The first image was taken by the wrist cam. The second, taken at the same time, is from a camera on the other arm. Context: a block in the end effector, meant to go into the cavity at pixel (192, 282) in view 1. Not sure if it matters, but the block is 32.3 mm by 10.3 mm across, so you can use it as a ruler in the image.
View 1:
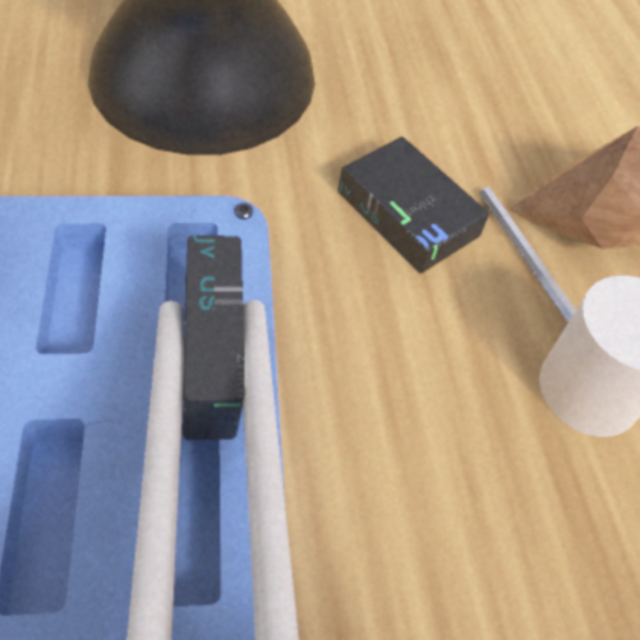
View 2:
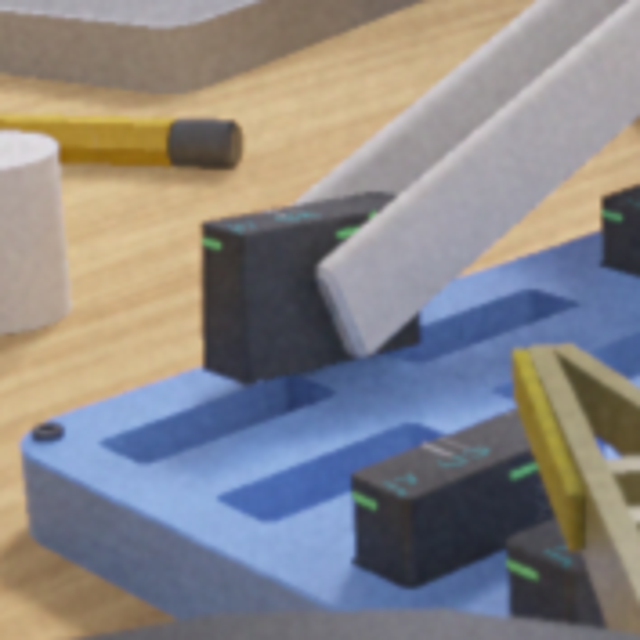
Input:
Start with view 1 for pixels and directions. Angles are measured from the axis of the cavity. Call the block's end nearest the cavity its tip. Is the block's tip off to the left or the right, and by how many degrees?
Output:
The left, 2°
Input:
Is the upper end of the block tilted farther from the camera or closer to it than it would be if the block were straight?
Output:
closer
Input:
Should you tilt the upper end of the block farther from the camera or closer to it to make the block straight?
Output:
farther
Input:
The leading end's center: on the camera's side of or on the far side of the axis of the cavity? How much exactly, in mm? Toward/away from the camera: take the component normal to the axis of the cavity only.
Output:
Camera's side, 20 mm
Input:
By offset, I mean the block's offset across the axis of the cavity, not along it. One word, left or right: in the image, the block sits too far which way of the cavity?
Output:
right
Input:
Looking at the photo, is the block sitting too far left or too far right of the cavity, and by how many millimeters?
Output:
Too far right, 3 mm
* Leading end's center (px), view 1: (210, 359)
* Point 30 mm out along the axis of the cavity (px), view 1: (188, 191)
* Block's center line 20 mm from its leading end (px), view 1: (214, 313)
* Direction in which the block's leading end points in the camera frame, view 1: [-0.12, 0.58, 0.81]
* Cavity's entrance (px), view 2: (220, 417)
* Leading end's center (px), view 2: (313, 357)
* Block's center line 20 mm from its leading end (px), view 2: (313, 215)
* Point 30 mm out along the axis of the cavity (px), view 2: (204, 201)
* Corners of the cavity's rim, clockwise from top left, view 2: (92, 442), (289, 372), (342, 393), (144, 466)
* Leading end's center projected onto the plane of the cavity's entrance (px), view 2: (314, 370)
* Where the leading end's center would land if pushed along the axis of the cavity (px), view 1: (210, 364)
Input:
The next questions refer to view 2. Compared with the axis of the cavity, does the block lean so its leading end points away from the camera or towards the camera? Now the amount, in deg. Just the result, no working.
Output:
Towards, 5 deg
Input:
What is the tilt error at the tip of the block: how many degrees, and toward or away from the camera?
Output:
5° toward the camera
